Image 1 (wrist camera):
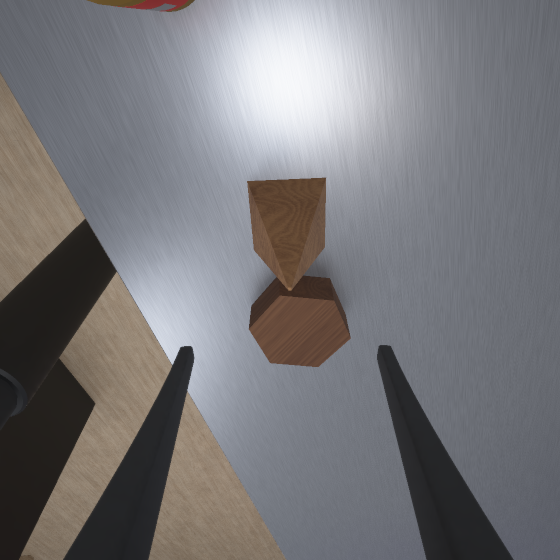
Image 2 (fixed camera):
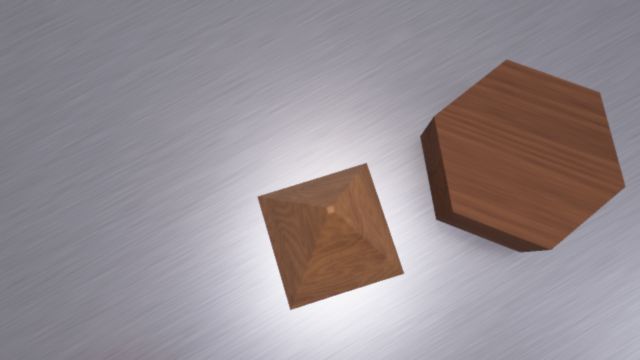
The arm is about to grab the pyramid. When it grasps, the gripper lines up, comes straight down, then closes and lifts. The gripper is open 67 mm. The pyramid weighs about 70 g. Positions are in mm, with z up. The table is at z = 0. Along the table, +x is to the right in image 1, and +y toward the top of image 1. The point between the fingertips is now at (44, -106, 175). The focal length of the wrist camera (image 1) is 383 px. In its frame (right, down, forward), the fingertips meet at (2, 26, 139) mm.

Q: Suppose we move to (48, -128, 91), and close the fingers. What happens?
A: It's held firmly, and lifts cleanly.

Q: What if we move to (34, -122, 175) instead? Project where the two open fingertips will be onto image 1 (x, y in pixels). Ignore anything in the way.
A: (173, 381) and (346, 381)

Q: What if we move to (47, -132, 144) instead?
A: (219, 346) and (362, 346)

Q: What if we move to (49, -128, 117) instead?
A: (229, 304) and (357, 303)

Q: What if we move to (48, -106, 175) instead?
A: (203, 352) and (388, 351)

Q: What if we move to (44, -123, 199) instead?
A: (186, 441) and (385, 440)

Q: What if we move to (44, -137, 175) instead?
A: (202, 408) and (365, 407)

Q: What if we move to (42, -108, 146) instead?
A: (201, 308) and (357, 307)

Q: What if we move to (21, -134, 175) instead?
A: (146, 402) and (311, 401)
